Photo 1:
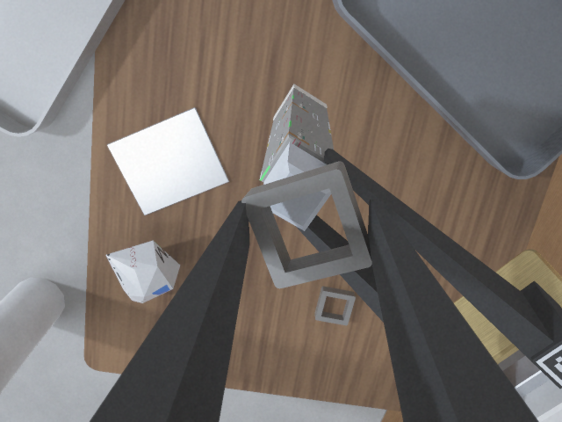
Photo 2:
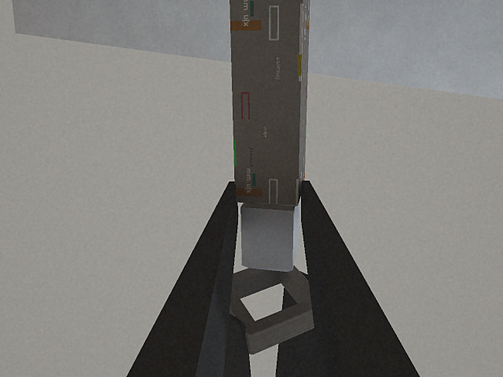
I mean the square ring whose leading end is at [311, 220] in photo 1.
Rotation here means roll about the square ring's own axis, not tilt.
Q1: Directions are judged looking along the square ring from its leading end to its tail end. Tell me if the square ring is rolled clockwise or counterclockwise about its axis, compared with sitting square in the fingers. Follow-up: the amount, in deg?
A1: clockwise, 19°

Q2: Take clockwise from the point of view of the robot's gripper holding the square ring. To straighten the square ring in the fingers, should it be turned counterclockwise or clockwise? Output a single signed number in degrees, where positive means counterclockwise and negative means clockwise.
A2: -19

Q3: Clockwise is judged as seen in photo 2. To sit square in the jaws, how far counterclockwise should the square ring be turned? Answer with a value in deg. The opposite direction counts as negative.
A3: 19

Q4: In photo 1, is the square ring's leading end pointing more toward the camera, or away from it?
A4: away

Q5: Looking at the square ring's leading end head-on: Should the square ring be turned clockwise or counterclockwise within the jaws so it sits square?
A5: counterclockwise
